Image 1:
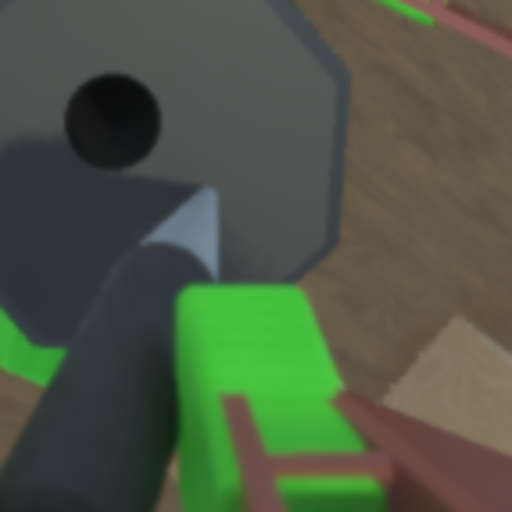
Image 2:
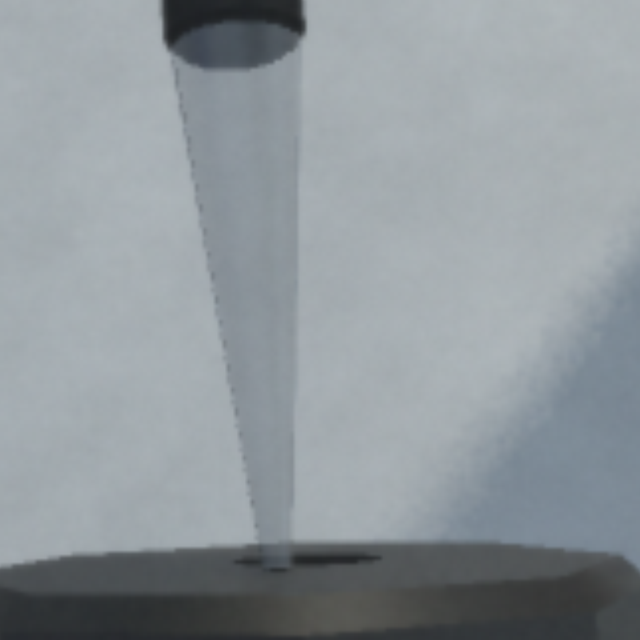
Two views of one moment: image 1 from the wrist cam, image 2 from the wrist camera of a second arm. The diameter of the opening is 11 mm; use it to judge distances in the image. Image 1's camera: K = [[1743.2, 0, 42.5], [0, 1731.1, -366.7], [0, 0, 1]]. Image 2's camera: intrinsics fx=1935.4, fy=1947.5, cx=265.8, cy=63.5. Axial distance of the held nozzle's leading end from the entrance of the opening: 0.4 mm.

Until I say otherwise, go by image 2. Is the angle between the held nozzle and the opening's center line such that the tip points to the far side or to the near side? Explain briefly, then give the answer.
If it were straight, the held nozzle would be seen about 86° from end-on
It's seen about 98° from end-on
Its tail end leans 98 - 86 = 12° to the far side, so its tip points to the near side
Answer: Near side

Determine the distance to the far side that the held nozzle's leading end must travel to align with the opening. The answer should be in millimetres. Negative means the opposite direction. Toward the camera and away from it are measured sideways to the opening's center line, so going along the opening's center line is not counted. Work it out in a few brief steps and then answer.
Image 2: tip at (277, 570), opening at (307, 559)
Image 1: tip at (207, 195), opening at (112, 121)
Let g be the gap along the axis, d the offset away from image 2's camera, and s the offset to the right in image 2
s ≈ -2.1 mm
In image 2 it looks -0.6 mm out along the axis: 1.0 g + 0.07 d = -0.6
In image 1 it looks 8.8 mm across the axis (right is positive): -0.77 d + 0.64 s = 8.8
Solving: g = 0.3 mm, d = -13.2 mm
Answer: 13.2

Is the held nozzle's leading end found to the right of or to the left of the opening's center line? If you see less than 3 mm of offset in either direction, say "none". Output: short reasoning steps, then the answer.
Tip at (277, 570), opening at (307, 559)
Gap along the axis ≈ 0.4 mm
Pushed straight in, it lands at (277, 575)
Its miss has a component of 30.7 px left
Scale that way ≈ 14.52 px/mm
Offset = 30.7 / 14.52 = 2.1 mm
Answer: none
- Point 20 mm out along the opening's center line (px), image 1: (122, 174)
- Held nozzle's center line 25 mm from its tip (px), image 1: (179, 259)
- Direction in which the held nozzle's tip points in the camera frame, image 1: [0.20, 0.07, 0.98]
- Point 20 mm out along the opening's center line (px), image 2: (299, 280)
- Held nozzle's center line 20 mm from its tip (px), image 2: (253, 274)
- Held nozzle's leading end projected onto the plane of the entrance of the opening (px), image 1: (207, 194)
